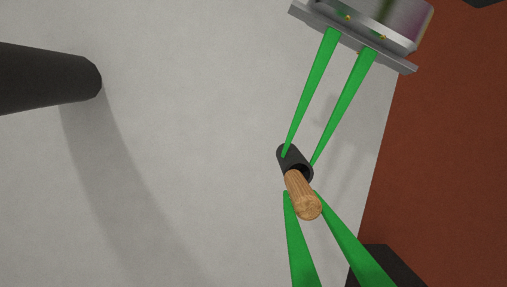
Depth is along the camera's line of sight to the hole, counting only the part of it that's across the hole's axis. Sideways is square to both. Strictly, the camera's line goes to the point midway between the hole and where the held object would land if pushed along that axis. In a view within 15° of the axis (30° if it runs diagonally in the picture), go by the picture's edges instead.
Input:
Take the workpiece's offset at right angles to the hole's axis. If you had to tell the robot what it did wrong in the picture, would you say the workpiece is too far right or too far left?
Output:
I'd say it's too far left.

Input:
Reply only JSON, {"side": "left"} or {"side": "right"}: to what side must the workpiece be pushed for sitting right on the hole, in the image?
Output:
{"side": "right"}

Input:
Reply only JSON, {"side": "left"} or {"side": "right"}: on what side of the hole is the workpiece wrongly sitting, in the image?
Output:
{"side": "left"}

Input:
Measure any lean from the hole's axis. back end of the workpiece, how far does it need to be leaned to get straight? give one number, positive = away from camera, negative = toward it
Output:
+5.3°

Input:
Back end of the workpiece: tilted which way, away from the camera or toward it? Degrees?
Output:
Toward the camera, 5.3°
